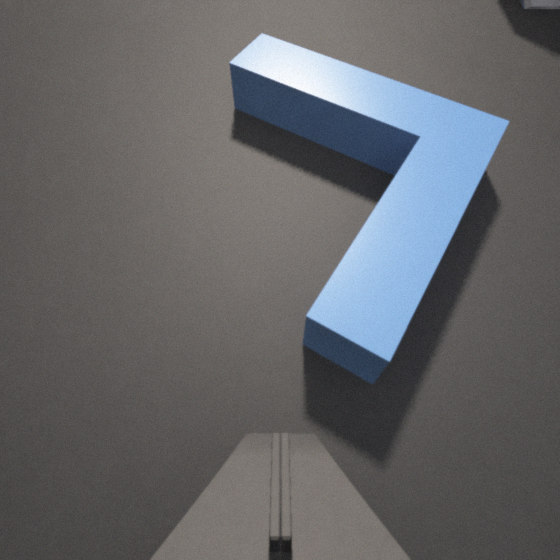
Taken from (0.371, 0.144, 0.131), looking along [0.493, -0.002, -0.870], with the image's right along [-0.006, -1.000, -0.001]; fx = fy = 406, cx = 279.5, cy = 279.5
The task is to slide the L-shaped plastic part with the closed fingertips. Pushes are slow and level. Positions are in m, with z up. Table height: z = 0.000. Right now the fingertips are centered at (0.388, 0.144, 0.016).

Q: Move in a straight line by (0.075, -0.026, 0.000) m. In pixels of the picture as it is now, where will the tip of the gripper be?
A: (350, 215)

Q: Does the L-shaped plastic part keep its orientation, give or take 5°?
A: Yes.

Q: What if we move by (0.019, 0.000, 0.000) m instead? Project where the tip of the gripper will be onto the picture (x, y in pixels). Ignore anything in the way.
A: (280, 369)
